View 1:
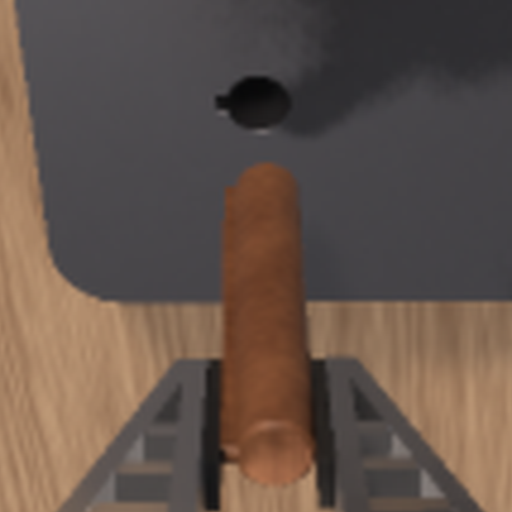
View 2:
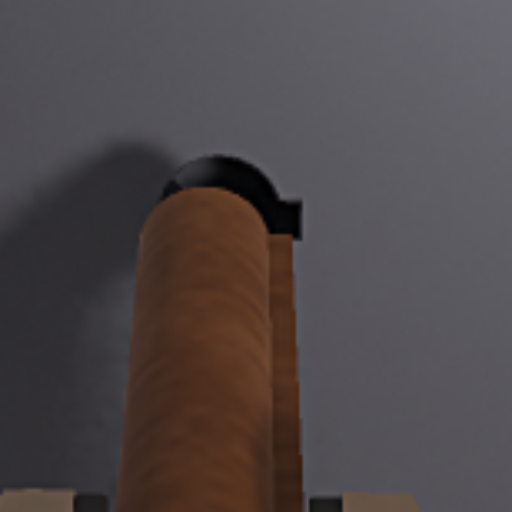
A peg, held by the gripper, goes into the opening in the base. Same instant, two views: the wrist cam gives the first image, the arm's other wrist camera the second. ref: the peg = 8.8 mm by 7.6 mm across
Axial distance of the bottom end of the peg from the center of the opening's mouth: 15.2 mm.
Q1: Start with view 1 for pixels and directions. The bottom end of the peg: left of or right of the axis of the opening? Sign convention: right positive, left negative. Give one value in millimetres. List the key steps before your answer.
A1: Tip at (267, 190), opening at (258, 104)
Gap along the axis ≈ 15.2 mm
Pushed straight in, it lands at (265, 117)
Its miss has a component of 6.9 px right
Scale that way ≈ 8.09 px/mm
Offset = 6.9 / 8.09 = 0.9 mm
Final answer: +0.9
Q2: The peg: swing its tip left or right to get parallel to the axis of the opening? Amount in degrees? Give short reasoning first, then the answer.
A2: Tip at (267, 190)
50 mm back along its center line: (274, 433)
If it were straight, that would be at (273, 498)
The difference has a component of 2.2 px right
At about 10.46 px/mm, that's 2.2 / 10.46 = 0.2 mm
Its rear end leans asin(0.2 / 50) = 0° that way
Final answer: 0°
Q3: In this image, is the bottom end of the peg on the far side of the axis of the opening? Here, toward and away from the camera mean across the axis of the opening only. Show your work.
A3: View 1: tip at (267, 190), opening at (258, 104)
View 2: tip at (204, 245), opening at (219, 219)
Let g be the gap along the axis, d the offset away from view 1's camera, and s the offset to the right in view 1
s ≈ 0.8 mm
In view 1 it looks 10.0 mm out along the axis: 0.55 g + 0.84 d = 10.0
In view 2 it looks 1.5 mm out along the axis: 0.22 g - 0.97 d - 0.01 s = 1.5
Solving: g = 15.3 mm, d = 1.9 mm
Final answer: Yes
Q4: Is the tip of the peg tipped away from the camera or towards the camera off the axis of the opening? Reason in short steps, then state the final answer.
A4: If it were straight, the peg would be seen about 36° from end-on
It's seen about 27° from end-on
Its rear end leans 36 - 27 = 9° towards the camera, so its tip points away from the camera
Final answer: Away
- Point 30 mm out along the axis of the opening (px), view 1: (260, 256)
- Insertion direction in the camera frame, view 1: [-0.07, -0.73, 0.68]
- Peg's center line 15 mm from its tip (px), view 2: (200, 360)
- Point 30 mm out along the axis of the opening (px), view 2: (218, 350)
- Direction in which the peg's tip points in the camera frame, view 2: [-0.01, -0.18, 0.98]
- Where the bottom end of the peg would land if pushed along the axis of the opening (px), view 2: (206, 188)
